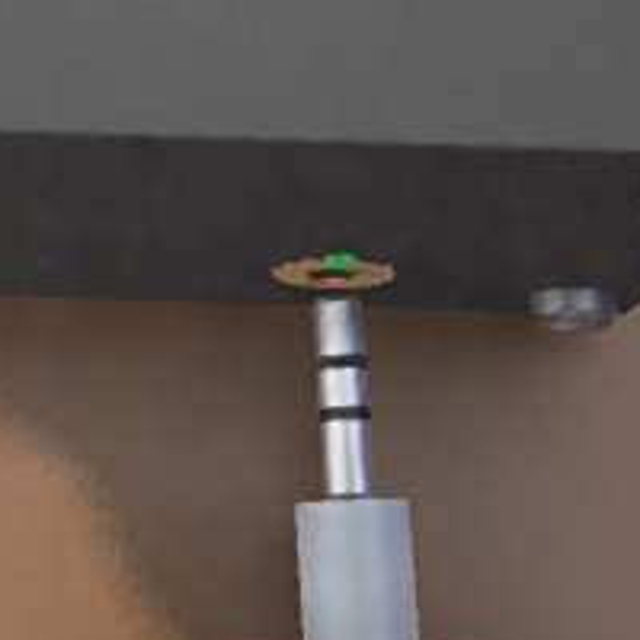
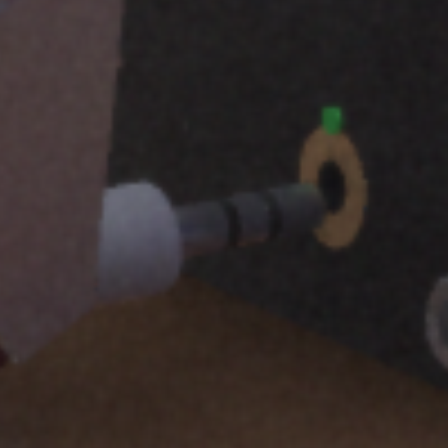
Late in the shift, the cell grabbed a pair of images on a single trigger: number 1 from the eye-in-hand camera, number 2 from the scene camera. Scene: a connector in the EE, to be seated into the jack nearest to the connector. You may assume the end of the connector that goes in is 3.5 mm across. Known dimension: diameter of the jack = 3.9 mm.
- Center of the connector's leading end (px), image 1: (336, 297)
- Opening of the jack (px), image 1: (333, 274)
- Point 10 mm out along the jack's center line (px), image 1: (334, 417)
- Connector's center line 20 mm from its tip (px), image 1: (357, 593)
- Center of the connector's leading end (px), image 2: (316, 205)
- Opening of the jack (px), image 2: (332, 186)
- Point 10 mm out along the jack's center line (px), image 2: (209, 199)
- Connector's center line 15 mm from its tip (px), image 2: (137, 240)
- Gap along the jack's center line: 1 mm
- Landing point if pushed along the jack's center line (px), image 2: (333, 203)
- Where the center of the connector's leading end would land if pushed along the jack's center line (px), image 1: (336, 278)
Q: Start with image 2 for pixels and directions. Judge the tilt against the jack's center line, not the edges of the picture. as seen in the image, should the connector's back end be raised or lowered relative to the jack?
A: it should be raised.
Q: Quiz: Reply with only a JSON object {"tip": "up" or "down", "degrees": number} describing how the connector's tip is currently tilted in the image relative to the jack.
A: {"tip": "up", "degrees": 4}
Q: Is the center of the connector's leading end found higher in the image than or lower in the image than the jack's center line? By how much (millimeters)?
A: Lower, 1 mm
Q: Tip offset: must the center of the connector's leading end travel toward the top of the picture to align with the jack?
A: Yes
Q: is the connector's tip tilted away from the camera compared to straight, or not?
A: yes
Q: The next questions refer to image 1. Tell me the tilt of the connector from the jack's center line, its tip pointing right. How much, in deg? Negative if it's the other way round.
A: -4
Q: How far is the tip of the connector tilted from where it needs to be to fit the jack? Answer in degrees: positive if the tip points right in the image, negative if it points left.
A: -4°
